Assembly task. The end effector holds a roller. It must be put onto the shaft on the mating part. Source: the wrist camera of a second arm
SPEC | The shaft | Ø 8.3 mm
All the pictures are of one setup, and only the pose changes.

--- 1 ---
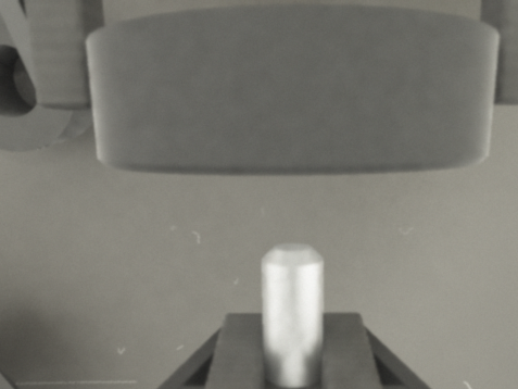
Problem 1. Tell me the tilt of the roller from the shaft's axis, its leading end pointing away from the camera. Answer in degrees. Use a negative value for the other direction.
0.0
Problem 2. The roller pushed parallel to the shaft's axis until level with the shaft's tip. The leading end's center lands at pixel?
(292, 247)
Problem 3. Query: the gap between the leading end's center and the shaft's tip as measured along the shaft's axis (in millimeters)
11.5 mm

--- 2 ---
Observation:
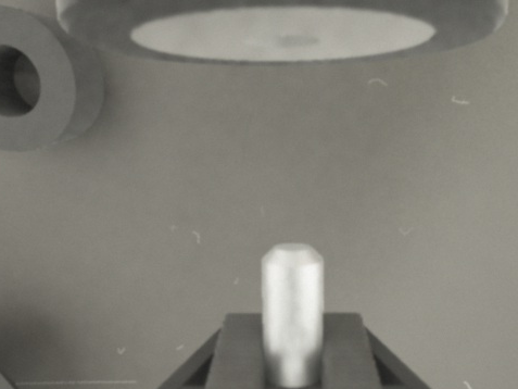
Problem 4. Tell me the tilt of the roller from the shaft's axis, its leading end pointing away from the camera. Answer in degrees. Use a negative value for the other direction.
0.0
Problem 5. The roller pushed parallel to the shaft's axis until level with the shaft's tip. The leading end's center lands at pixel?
(284, 254)
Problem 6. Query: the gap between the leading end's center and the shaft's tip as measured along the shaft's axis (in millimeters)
25.0 mm

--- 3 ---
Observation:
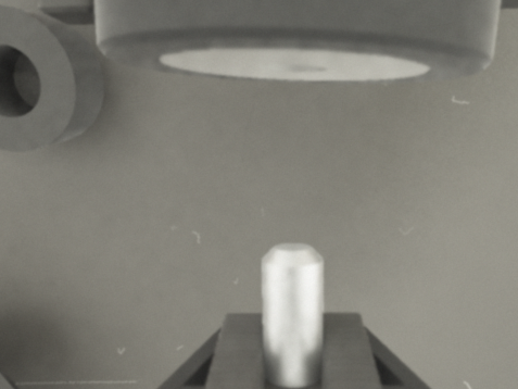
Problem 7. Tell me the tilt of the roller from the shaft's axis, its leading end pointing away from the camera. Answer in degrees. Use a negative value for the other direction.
0.5
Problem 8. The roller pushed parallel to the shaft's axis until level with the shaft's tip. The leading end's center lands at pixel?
(294, 243)
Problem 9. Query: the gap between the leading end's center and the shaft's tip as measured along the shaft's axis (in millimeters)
22.8 mm

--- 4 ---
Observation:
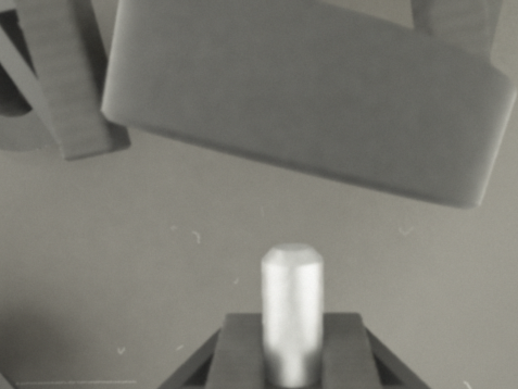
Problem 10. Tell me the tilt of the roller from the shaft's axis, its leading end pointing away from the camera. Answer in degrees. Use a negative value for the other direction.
-2.0
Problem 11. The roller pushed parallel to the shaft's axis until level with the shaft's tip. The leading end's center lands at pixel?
(292, 247)
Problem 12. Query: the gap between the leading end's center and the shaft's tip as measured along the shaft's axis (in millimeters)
11.1 mm

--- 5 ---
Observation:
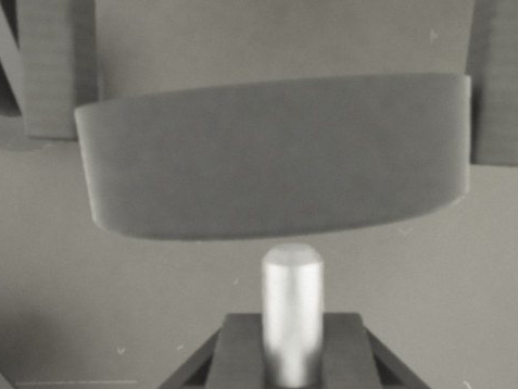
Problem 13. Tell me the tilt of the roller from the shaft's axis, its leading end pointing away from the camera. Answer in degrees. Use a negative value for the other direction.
0.1
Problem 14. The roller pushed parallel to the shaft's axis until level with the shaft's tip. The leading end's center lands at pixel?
(281, 246)
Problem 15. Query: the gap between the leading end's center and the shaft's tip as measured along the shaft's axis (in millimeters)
5.9 mm

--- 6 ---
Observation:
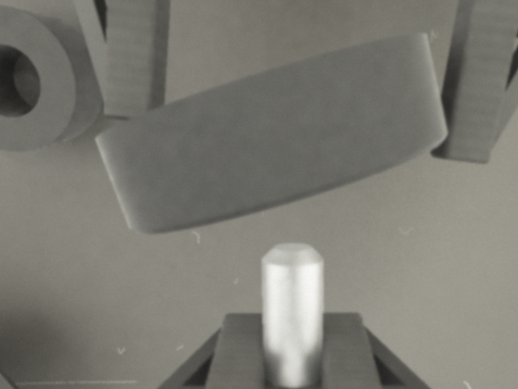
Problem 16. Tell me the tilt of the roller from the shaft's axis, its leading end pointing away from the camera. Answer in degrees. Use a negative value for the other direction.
0.5
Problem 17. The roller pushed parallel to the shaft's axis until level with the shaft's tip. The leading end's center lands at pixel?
(286, 233)
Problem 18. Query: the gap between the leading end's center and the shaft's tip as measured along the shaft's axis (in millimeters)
7.8 mm

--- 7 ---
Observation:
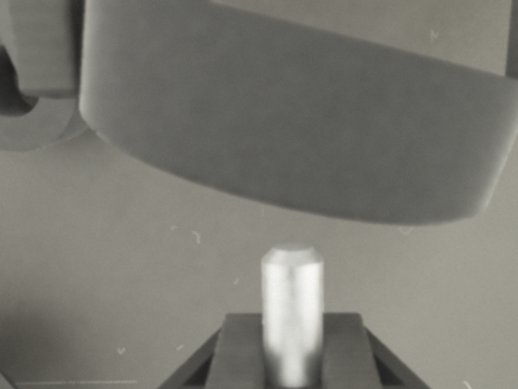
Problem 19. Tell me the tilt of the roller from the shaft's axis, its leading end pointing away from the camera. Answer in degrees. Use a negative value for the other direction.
9.9
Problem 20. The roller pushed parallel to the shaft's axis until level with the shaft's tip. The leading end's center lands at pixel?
(289, 254)
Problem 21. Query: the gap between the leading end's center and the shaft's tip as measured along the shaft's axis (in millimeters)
13.0 mm

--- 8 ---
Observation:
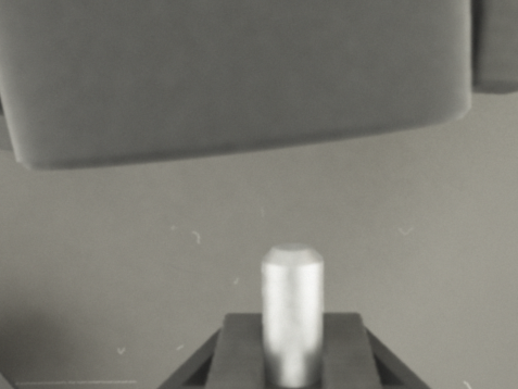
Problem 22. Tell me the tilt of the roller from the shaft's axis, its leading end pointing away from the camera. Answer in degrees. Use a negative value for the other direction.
1.7
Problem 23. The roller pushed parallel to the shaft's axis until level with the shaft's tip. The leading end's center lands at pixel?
(251, 262)
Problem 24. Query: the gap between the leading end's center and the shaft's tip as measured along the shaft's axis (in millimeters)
14.3 mm
